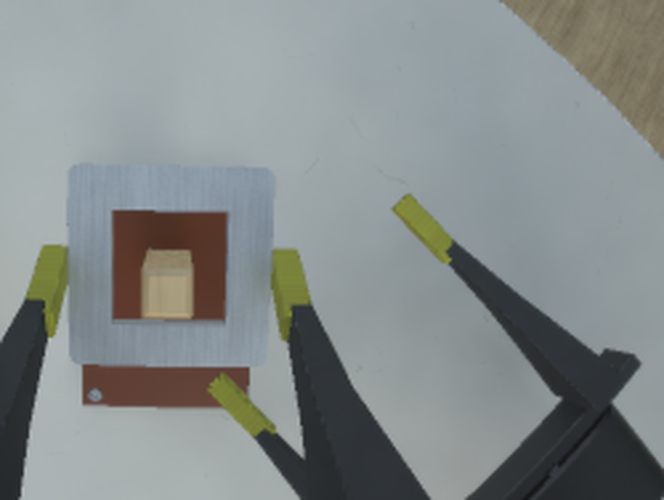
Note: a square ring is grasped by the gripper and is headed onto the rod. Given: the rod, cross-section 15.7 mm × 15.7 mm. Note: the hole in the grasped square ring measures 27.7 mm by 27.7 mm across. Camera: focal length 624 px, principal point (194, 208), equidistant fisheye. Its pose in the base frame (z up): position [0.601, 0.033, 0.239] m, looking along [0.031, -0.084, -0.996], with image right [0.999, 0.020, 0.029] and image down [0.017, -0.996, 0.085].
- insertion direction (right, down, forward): [-0.03, -0.09, 1.00]
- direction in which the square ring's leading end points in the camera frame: [-0.03, -0.09, 1.00]
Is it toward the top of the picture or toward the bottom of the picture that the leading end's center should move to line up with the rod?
down
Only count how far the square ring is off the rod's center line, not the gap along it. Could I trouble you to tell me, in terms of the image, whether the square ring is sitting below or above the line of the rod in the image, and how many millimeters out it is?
Above, 16 mm
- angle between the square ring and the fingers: 26°
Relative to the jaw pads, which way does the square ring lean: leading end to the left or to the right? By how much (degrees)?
Hard to tell from this view: somewhere between 21° left and 8° right. A closer look or another angle would help.
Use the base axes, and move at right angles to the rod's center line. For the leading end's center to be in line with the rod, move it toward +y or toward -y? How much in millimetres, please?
16 mm -y
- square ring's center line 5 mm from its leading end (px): (169, 269)
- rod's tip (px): (167, 294)
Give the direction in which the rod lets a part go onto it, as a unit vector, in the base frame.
[0.00, 0.00, -1.00]
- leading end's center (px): (169, 265)
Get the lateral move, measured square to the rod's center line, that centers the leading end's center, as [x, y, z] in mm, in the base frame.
[-0.9, -16.4, 0.0]
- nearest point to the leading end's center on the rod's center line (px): (165, 329)
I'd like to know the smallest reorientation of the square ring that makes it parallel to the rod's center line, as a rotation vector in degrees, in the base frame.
[0, 0, 0]
